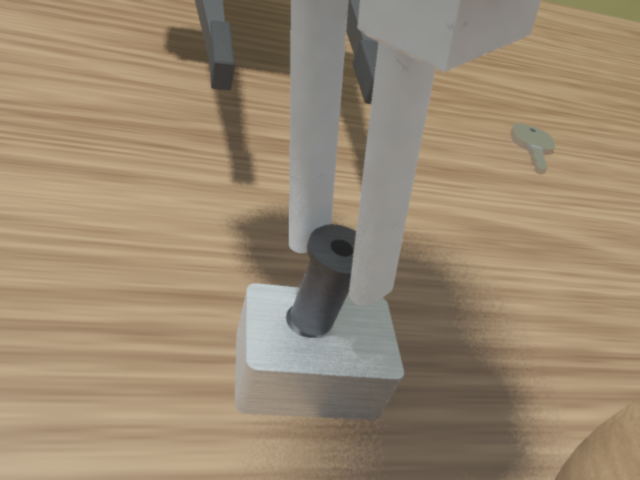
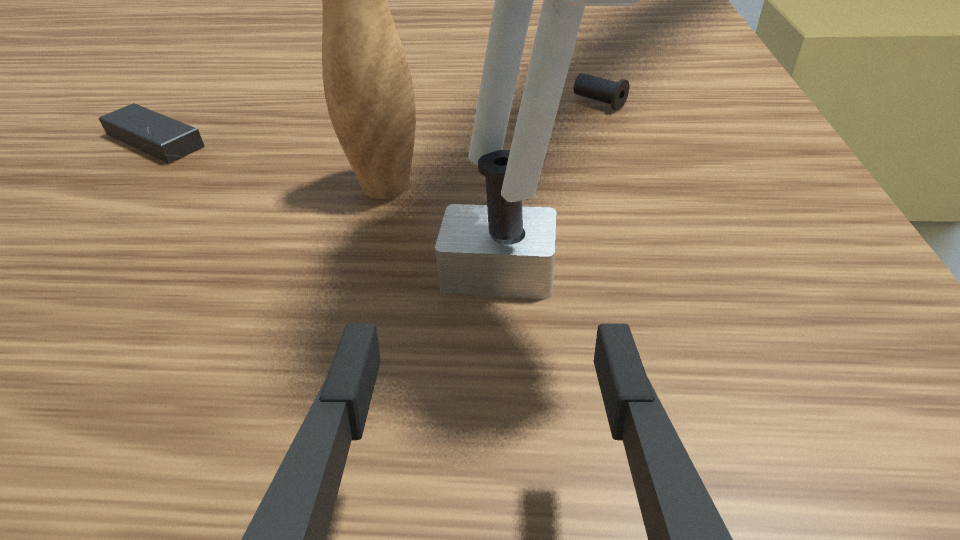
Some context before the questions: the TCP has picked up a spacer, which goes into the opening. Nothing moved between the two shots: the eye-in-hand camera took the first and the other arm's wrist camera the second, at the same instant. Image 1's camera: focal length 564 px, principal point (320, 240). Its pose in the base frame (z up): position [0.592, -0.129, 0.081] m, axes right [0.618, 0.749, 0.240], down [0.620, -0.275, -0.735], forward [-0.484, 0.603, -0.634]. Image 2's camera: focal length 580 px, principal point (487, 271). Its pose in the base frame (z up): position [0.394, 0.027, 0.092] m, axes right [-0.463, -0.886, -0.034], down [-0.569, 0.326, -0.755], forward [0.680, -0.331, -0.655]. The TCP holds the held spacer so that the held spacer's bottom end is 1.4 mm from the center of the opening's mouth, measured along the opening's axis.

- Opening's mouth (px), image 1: (307, 320)
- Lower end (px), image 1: (312, 317)
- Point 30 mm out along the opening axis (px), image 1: (338, 234)
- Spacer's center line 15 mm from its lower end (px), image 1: (328, 279)
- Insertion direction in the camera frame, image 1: [-0.24, 0.73, 0.63]
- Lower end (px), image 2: (505, 230)
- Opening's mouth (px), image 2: (508, 233)
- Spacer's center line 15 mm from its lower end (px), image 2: (504, 191)
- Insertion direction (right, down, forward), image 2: [0.03, 0.76, 0.65]
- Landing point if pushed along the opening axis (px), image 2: (505, 233)
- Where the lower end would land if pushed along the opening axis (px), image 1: (310, 320)

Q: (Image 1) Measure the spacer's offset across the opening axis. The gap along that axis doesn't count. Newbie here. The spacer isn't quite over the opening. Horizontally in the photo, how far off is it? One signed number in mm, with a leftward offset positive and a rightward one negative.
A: -0.8 mm

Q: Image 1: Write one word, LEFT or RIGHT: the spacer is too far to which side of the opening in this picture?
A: RIGHT

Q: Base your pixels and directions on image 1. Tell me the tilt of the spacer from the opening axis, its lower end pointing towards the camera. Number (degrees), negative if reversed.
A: -2

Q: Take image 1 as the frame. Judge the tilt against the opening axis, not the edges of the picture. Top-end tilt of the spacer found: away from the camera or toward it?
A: The top end is tilted 2° toward the camera.

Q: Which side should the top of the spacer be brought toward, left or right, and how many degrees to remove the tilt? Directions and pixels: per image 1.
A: Left, 2°

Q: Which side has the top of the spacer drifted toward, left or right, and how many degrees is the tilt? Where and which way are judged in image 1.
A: Right, 2°

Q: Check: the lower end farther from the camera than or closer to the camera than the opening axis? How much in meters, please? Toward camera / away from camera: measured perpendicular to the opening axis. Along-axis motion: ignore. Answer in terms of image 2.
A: 0.0002 m farther

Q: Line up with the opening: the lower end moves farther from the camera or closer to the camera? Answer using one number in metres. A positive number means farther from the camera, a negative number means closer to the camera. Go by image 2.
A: -0.0002

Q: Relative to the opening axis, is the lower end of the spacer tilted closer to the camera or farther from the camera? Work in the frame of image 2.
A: Closer

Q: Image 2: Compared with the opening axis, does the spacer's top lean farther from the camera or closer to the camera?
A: Farther
